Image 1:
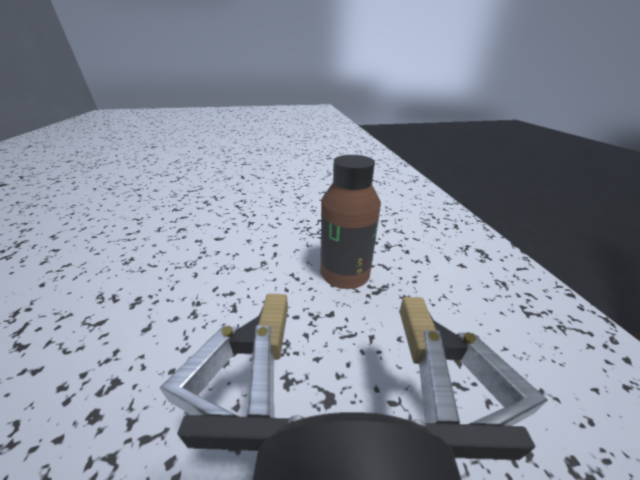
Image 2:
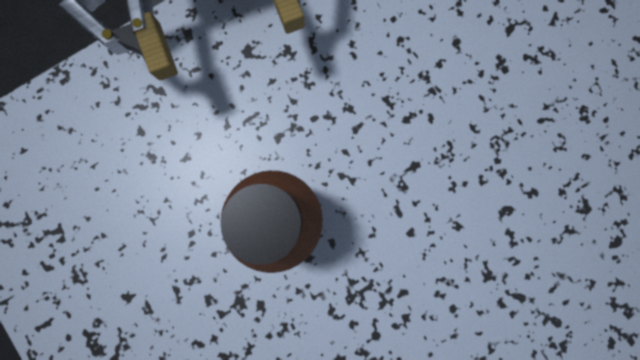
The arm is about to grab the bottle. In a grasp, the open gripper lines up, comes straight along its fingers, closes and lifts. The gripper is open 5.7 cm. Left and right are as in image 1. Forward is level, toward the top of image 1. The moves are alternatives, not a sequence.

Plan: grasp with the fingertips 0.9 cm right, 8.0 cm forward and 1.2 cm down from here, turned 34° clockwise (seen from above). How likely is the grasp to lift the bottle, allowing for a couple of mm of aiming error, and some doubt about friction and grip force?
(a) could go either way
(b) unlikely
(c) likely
c

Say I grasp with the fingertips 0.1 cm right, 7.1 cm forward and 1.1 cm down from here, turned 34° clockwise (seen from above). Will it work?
No.
